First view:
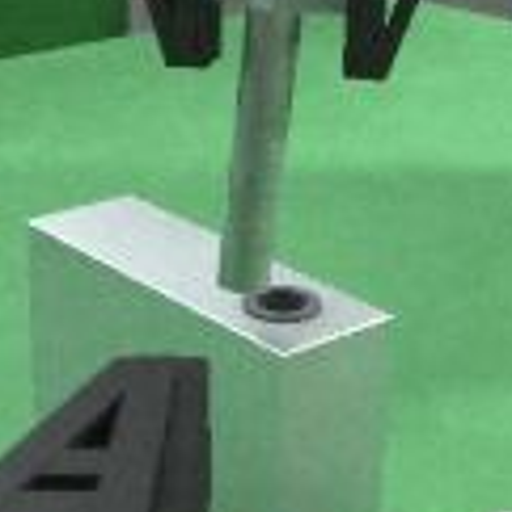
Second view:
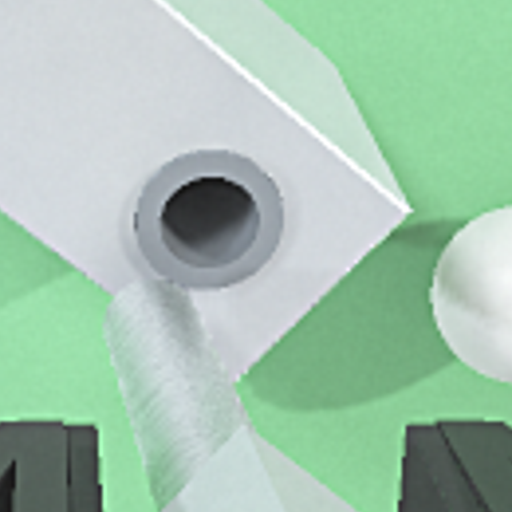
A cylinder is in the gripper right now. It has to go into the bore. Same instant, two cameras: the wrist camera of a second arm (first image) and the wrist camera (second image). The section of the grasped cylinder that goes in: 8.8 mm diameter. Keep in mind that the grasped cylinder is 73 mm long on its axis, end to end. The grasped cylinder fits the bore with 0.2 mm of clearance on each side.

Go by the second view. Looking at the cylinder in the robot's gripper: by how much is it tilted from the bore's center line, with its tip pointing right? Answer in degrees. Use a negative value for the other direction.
-5
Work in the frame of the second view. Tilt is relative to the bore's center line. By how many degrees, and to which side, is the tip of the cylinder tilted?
5° to the left
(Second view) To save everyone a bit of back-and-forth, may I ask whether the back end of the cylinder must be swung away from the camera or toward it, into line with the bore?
Away
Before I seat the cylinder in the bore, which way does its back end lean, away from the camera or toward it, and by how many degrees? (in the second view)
Toward the camera, by 6 degrees.
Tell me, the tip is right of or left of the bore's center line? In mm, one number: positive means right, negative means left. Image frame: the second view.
-7.0
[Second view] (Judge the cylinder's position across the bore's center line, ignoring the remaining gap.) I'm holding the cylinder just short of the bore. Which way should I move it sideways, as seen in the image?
Right.
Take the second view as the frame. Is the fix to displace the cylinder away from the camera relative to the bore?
No
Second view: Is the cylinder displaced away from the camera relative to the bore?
Yes
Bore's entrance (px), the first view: (282, 300)
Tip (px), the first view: (242, 285)
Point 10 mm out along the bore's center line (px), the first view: (283, 246)
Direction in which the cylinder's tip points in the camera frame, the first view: [-0.12, 0.96, 0.26]
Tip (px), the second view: (150, 324)
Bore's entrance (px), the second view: (209, 223)
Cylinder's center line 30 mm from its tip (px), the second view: (206, 467)
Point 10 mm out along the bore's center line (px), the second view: (220, 269)
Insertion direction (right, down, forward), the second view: [0.00, -0.45, 0.89]
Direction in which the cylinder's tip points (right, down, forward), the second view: [-0.07, -0.33, 0.94]
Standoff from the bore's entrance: 5.6 mm
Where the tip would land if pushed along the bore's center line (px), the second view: (147, 297)
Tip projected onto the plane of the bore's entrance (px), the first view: (242, 316)
